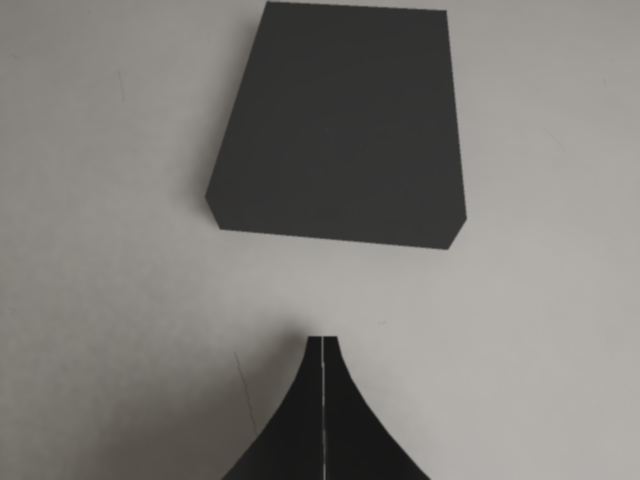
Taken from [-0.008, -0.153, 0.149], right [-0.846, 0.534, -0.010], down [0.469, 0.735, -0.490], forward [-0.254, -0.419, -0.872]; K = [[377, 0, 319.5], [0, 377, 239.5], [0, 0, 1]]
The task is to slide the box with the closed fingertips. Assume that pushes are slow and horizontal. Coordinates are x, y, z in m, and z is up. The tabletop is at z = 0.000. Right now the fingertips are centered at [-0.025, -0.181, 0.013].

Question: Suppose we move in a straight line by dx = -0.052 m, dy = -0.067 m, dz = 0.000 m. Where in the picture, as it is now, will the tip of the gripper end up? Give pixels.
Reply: [340, 163]

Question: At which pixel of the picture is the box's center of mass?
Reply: [344, 108]

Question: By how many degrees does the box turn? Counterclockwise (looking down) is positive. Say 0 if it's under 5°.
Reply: 0

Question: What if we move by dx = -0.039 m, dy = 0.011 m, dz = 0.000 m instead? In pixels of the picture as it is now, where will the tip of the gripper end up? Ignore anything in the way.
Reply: [425, 315]
